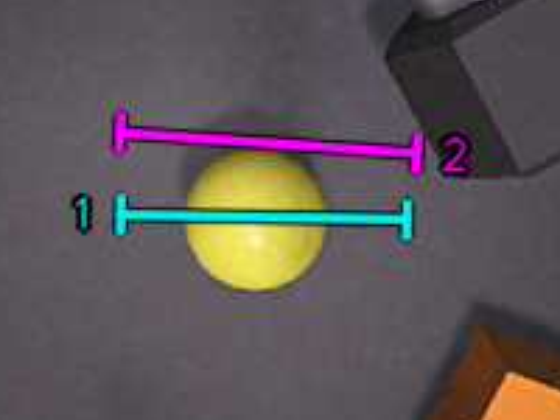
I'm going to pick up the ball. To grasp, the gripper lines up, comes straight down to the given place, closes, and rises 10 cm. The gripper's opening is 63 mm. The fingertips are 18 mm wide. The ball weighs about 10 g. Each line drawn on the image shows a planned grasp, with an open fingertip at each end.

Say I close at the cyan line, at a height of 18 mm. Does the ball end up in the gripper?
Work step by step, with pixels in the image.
Open fingertips: (120, 214) and (407, 219)
Way in: clear.
The fingers overlap it by 14 mm from their tips.
Width at the pads: 31 mm
Once gripped, the pads press on it about 10° from head-on.
Weight: about 10 g
Center of mass: (255, 218), 1 mm horizontally from the middle of where it's gripped
The pads can hold that.
Answer: Yes.
